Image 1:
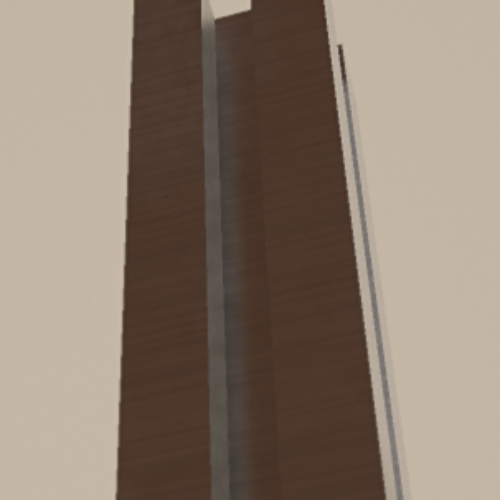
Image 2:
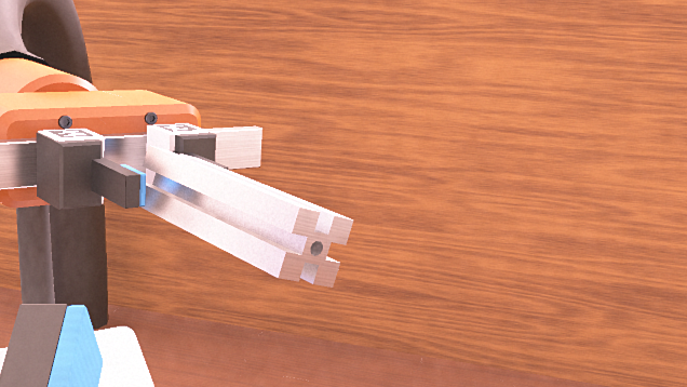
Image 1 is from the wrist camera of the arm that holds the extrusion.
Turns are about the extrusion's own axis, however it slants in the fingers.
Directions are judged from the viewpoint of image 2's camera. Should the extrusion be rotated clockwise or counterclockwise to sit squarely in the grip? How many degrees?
17° counterclockwise
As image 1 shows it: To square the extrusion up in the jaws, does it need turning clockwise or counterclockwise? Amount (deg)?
17° clockwise
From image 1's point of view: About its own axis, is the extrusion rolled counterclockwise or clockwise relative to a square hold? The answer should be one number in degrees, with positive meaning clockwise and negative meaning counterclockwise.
-17
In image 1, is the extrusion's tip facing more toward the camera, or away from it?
away
